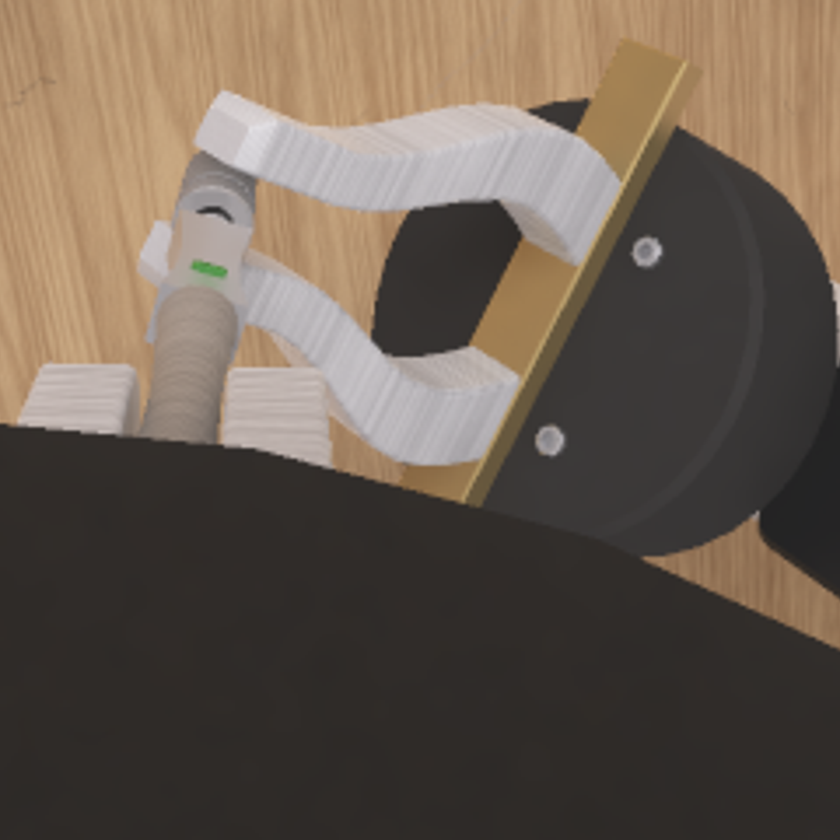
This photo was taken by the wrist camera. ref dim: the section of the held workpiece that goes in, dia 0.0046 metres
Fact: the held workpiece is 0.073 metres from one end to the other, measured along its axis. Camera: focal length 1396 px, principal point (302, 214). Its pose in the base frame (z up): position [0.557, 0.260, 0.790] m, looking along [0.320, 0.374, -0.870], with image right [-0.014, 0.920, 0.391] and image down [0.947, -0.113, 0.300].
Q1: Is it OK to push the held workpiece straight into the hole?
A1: Yes. It's lined up and straight, so push it straight in.

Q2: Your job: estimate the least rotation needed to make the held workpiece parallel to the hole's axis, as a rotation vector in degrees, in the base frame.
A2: [0, 0, 0]

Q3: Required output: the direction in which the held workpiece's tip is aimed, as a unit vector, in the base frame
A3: [0.06, 0.37, -0.93]

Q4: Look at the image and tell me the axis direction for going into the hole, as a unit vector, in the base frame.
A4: [0.06, 0.38, -0.92]
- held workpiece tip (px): (211, 231)
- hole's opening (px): (212, 226)
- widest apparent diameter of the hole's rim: 43 px
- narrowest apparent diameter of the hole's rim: 41 px
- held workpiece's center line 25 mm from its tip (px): (200, 300)
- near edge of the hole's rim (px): (215, 206)
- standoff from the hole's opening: 2.1 mm
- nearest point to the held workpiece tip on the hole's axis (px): (211, 231)
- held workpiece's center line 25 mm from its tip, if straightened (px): (200, 299)
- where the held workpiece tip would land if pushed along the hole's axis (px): (212, 226)
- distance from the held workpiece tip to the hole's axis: 0.0 mm
